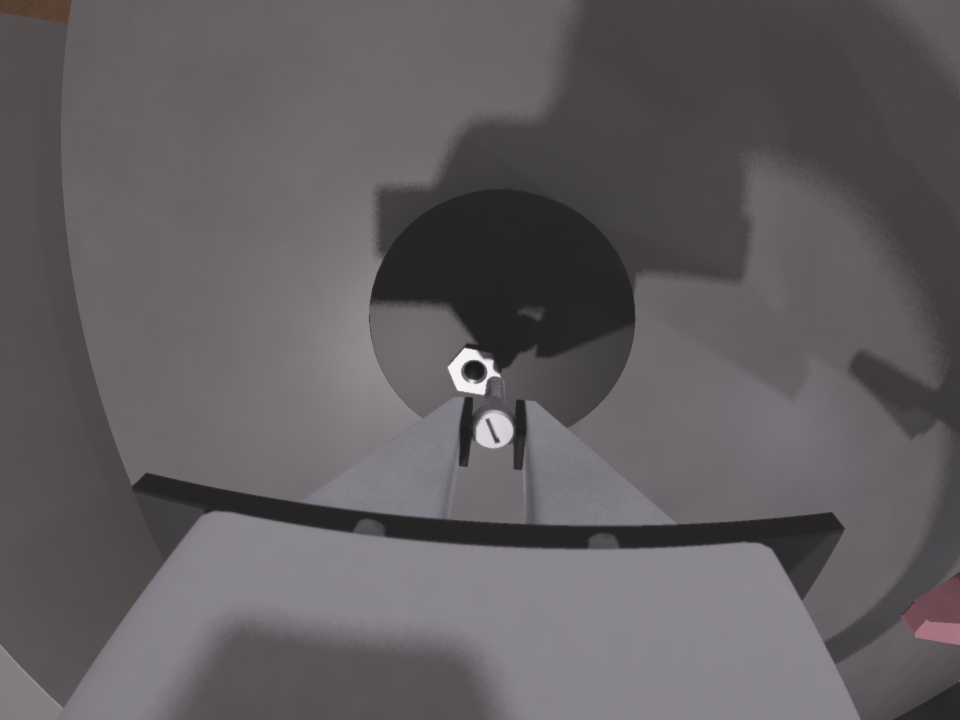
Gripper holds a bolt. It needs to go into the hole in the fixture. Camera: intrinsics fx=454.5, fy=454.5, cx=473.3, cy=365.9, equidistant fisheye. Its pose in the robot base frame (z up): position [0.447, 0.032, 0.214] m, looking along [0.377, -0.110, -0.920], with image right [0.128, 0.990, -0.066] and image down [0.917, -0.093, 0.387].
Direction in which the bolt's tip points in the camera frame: [0.06, -0.38, 0.92]
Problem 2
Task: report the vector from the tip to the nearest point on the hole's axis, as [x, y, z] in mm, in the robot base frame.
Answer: [-1.4, -6.9, 0.0]
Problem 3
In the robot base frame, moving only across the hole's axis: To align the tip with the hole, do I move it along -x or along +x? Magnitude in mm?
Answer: -x, 1 mm
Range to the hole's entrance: 14.8 cm
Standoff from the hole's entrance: 8 mm
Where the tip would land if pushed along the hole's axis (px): (495, 374)
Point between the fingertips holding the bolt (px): (493, 418)
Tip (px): (495, 384)
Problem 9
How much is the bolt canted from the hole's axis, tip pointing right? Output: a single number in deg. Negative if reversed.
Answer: 0
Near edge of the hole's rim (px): (475, 362)
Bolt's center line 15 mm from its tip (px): (494, 406)
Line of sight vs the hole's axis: 24°
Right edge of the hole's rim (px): (484, 373)
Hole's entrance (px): (474, 372)
